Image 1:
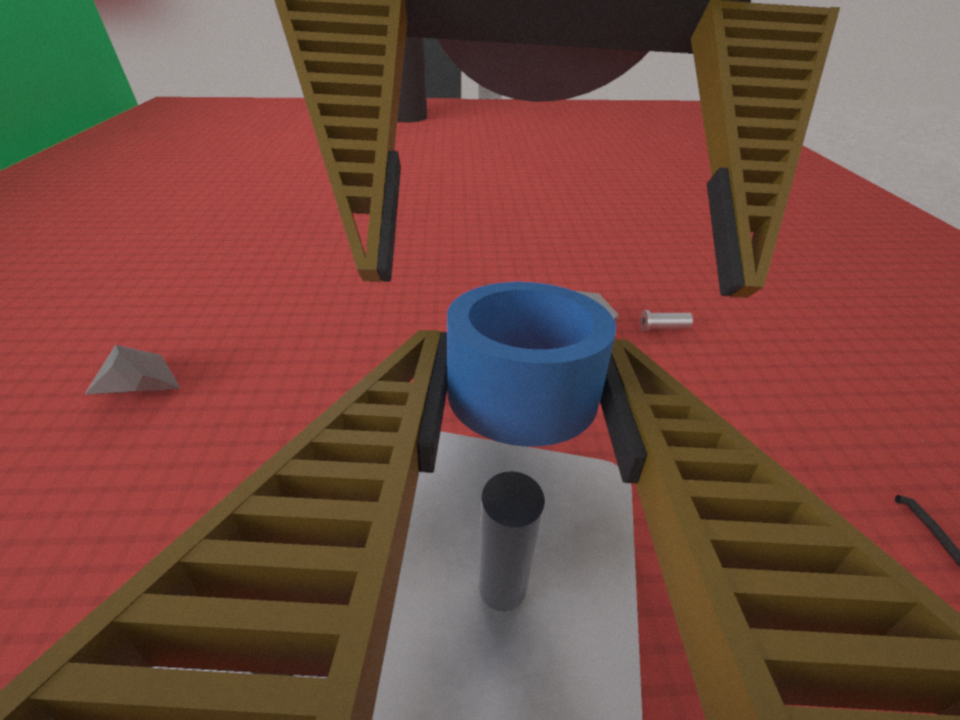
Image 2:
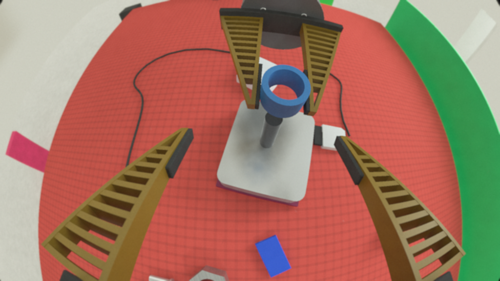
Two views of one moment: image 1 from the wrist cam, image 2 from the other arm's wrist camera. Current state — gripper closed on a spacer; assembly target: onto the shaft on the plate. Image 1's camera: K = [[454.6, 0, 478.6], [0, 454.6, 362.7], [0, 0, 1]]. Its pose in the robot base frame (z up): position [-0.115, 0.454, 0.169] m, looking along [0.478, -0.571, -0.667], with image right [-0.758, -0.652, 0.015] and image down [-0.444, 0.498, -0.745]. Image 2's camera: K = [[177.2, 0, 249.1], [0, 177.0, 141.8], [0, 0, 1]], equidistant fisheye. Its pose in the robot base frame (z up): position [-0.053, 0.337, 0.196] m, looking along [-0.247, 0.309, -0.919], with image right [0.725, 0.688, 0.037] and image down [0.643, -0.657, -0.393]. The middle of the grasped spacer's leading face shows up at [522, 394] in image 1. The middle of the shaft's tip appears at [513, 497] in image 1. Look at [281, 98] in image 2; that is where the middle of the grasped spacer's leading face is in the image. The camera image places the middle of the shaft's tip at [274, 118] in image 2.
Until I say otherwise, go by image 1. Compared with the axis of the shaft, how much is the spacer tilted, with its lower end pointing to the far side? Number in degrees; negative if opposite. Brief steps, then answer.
If it were straight, the spacer would be seen about 45° from end-on
It's seen about 52° from end-on
Its upper end leans 52 - 45 = 7° to the far side, so its lower end points to the near side
Final answer: -7

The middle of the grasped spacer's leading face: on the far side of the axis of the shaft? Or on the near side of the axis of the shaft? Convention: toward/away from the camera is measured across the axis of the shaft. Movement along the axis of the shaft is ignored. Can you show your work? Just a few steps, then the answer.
Image 1: lower end at [522, 394], shaft at [513, 497]
Image 2: lower end at [281, 98], shaft at [274, 118]
Let g be the gap along the axis, d the offset away from image 1's camera, and s the offset to the right in image 1
s ≈ -0.6 mm
In image 1 it looks 18.7 mm out along the axis: 0.53 g + 0.85 d = 18.7
In image 2 it looks 13.7 mm out along the axis: 0.54 g - 0.84 d - 0.1 s = 13.7
Solving: g = 30.2 mm, d = 3.2 mm
Final answer: Far side
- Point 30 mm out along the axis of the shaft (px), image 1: [523, 408]
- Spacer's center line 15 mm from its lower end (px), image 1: [529, 325]
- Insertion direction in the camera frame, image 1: [-0.02, 0.74, 0.67]
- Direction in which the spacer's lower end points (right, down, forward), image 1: [-0.03, 0.83, 0.56]
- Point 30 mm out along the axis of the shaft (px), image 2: [281, 94]
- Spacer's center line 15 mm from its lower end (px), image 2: [286, 85]
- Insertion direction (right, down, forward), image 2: [-0.04, 0.39, 0.92]
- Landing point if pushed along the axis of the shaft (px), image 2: [274, 121]
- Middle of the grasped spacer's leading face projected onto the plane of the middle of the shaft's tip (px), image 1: [511, 485]
